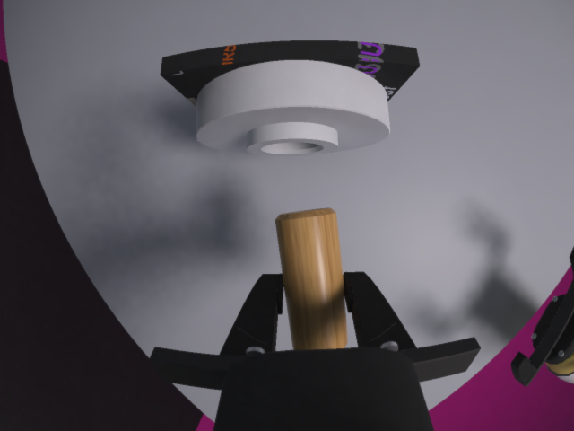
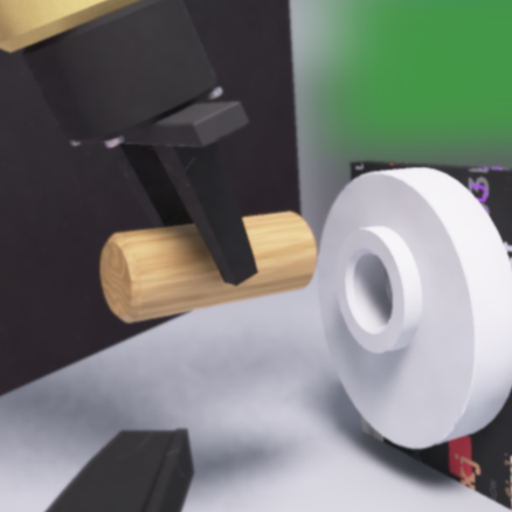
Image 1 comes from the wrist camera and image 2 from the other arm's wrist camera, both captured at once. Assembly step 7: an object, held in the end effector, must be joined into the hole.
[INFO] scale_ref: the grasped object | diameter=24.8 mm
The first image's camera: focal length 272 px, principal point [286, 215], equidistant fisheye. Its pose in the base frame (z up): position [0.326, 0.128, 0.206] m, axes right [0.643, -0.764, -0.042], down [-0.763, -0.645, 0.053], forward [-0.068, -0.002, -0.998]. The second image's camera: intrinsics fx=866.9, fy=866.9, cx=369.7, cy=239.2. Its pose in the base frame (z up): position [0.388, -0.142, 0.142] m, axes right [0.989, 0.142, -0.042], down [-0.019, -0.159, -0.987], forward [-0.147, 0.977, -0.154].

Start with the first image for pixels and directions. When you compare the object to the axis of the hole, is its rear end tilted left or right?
Right
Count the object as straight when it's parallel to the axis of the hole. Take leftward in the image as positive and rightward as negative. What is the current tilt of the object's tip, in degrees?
6°
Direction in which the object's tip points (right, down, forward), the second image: [0.77, -0.12, 0.62]
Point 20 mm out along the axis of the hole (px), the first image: [293, 190]
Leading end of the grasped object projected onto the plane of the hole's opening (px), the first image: [303, 140]
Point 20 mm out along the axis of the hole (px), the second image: [317, 300]
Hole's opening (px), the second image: [368, 291]
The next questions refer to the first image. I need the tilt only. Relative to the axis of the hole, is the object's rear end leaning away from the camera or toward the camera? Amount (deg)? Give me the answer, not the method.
0°
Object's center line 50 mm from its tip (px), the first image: [318, 325]
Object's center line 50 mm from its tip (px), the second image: [151, 273]
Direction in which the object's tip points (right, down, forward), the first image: [-0.13, -0.99, -0.04]
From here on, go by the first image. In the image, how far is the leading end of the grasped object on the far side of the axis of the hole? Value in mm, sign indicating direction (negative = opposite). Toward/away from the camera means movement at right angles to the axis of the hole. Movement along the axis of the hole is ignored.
-18.4
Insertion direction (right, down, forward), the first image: [-0.02, -1.00, -0.05]
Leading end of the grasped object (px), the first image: [305, 210]
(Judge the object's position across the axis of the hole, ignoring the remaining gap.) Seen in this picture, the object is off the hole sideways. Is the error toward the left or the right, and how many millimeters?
Toward the right, 4.8 mm
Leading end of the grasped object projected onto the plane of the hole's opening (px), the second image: [373, 239]
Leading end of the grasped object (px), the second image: [298, 250]
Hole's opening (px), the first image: [292, 148]
